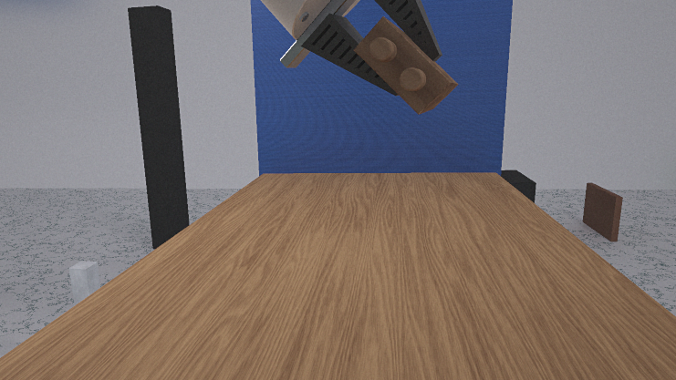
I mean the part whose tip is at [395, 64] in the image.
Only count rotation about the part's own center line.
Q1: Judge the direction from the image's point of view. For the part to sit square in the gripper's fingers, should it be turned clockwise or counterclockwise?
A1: Clockwise

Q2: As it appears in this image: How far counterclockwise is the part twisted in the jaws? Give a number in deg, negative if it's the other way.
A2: 3.0

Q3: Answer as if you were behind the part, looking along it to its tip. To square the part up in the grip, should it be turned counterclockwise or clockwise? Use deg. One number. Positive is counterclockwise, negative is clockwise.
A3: 3.0
